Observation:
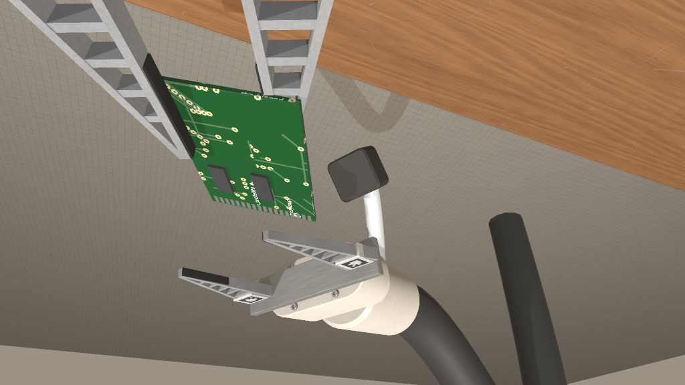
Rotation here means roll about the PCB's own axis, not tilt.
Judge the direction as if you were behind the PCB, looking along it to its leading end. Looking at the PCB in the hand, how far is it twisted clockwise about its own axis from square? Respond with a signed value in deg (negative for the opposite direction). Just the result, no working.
14
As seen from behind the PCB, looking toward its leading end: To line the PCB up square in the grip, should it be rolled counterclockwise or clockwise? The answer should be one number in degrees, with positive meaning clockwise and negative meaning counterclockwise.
-14
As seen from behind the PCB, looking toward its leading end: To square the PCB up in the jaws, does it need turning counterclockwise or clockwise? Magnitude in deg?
counterclockwise, 14 deg
